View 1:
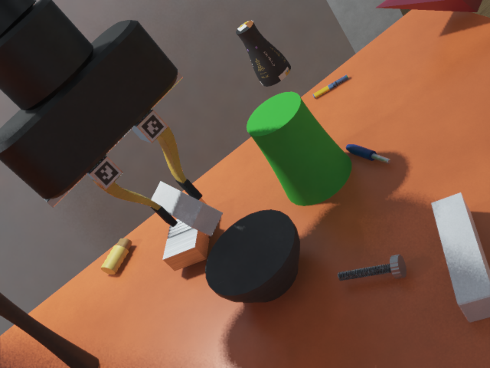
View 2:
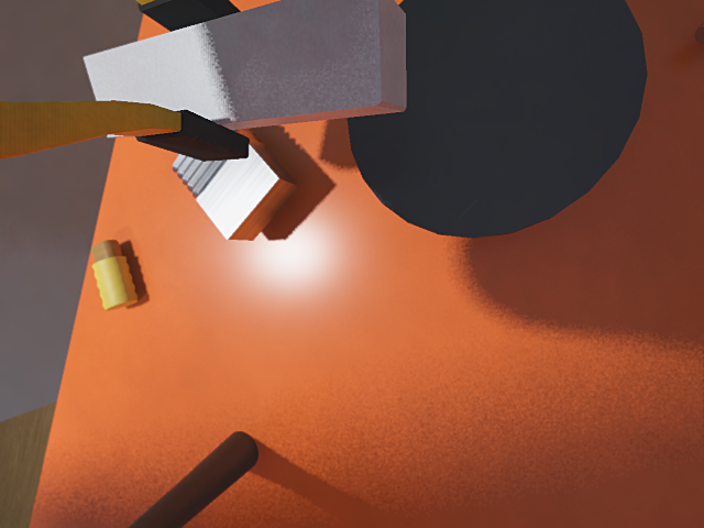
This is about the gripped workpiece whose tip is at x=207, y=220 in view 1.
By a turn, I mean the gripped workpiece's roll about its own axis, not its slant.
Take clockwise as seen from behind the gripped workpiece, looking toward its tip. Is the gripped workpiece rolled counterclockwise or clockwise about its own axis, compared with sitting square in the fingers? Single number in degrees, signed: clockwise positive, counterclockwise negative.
+18.3

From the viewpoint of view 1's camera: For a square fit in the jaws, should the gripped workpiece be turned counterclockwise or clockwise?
clockwise

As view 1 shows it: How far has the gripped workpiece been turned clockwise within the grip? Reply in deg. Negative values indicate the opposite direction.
-18.3

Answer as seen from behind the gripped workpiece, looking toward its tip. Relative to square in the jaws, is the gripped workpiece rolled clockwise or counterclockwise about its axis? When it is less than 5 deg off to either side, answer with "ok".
clockwise
